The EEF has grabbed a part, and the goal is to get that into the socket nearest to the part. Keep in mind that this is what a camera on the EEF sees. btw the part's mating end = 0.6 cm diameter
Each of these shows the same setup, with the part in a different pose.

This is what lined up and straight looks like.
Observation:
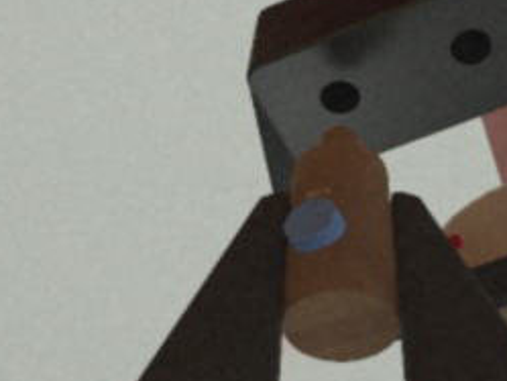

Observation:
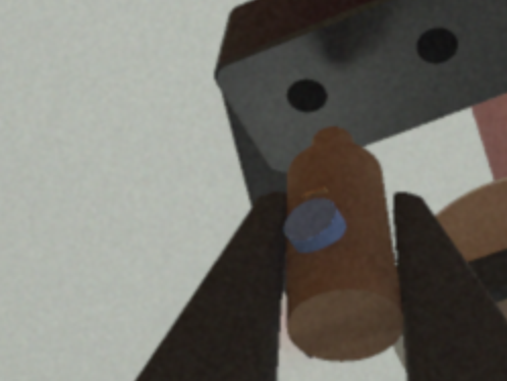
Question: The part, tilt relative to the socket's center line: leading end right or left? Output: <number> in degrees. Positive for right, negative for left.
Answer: -3
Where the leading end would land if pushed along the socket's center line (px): (333, 96)

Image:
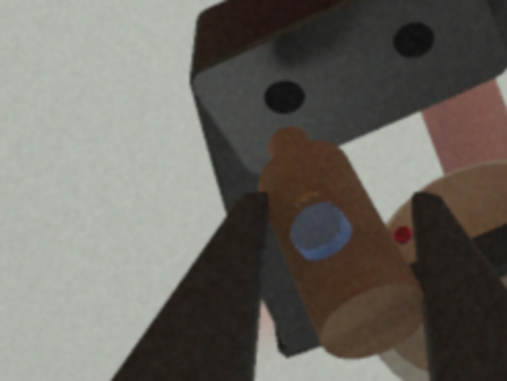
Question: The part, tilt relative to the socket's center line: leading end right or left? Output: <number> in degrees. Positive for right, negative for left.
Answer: -13
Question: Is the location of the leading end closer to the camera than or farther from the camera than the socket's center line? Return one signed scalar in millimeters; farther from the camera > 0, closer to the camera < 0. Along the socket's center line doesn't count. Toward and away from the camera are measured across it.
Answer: 0.0
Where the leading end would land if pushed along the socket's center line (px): (284, 97)

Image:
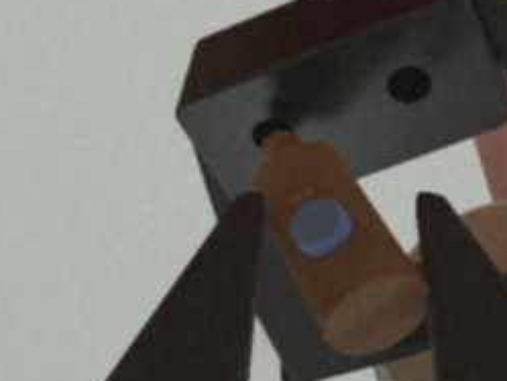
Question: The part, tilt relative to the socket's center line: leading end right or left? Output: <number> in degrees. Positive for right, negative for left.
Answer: -22
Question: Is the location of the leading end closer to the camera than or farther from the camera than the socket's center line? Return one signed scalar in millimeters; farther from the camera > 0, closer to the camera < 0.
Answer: -1.4
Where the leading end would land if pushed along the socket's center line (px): (282, 129)

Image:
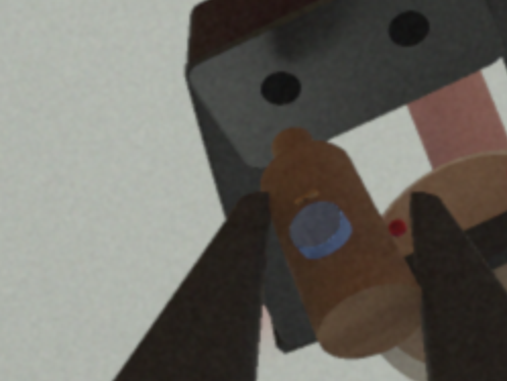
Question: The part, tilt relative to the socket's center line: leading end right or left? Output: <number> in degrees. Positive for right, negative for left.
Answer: -11
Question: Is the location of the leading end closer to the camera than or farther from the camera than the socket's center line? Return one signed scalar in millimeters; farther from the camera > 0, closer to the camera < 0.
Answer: 1.2
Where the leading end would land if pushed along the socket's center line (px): (285, 94)

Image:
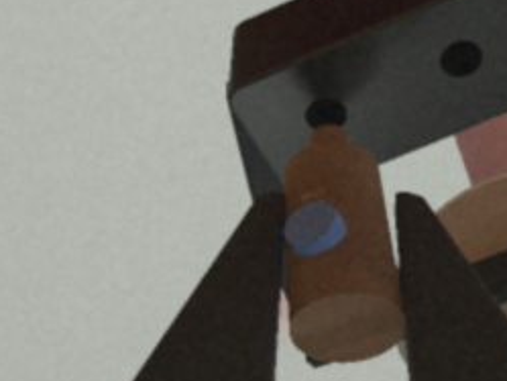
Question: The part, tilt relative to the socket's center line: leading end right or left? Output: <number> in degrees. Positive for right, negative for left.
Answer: 0
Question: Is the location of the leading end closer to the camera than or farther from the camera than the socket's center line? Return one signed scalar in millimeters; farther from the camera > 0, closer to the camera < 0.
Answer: 0.1
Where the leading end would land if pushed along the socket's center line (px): (326, 116)

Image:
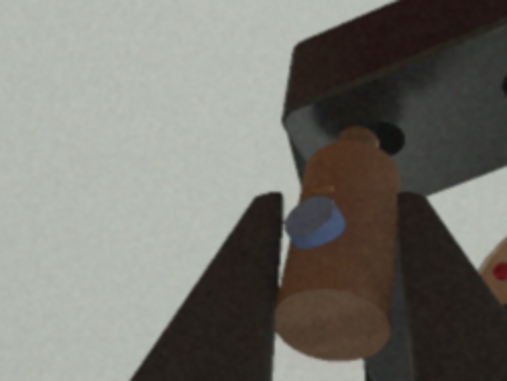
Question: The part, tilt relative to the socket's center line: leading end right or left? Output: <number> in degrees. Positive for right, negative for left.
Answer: 4
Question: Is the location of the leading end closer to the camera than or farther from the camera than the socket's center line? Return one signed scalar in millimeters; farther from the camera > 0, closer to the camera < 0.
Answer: 0.2
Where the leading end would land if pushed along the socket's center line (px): (357, 141)

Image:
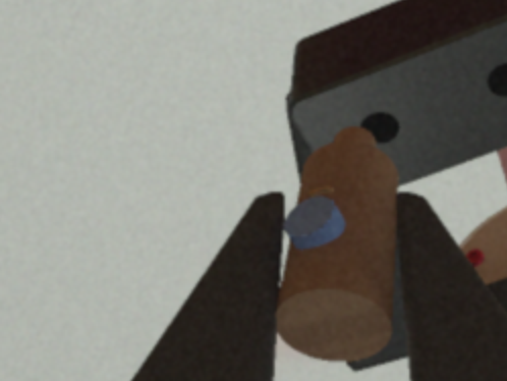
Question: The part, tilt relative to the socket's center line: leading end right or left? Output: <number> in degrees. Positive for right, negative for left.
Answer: 5
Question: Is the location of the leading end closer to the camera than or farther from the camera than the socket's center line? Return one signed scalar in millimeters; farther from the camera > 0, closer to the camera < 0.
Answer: -6.4
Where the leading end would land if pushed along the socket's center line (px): (353, 96)
